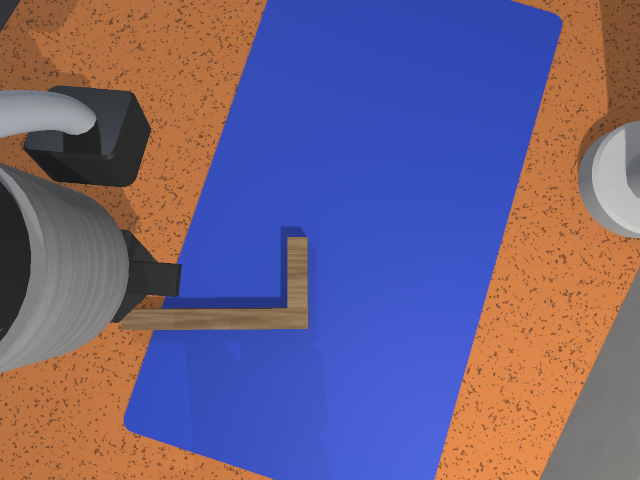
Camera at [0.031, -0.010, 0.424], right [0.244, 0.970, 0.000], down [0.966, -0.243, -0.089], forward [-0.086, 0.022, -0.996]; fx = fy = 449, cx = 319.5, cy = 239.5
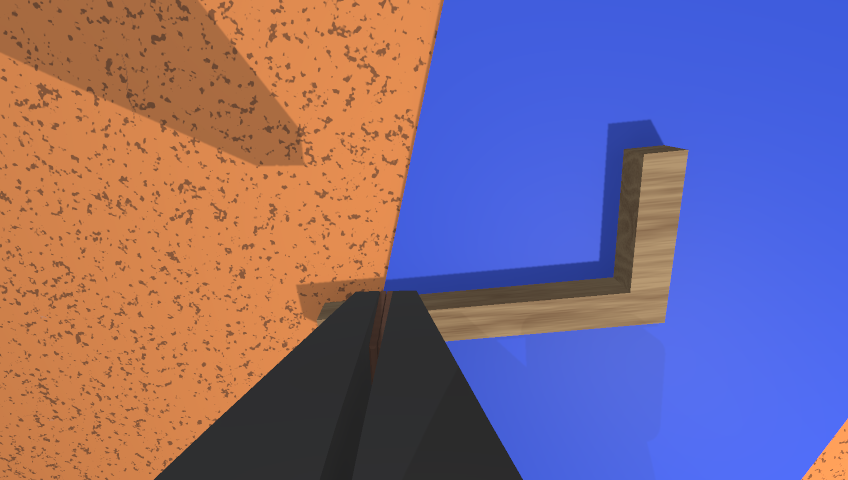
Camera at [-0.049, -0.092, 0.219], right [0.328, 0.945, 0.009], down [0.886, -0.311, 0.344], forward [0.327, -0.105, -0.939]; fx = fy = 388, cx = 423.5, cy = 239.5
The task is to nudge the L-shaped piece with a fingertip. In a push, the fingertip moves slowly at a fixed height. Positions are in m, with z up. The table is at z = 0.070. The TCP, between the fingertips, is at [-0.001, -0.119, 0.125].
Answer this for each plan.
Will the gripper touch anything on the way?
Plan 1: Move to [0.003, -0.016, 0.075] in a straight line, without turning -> Yes
